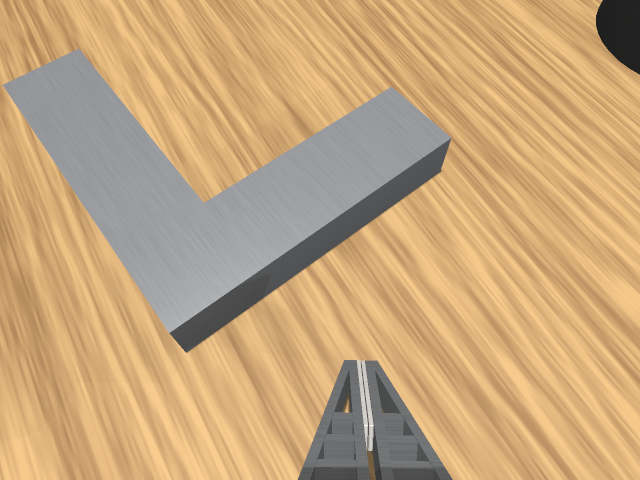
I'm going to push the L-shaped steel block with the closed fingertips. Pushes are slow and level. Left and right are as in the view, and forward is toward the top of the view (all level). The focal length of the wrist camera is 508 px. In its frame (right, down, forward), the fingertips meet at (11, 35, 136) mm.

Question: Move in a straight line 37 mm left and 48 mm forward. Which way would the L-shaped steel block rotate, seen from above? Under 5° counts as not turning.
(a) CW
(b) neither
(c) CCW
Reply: b
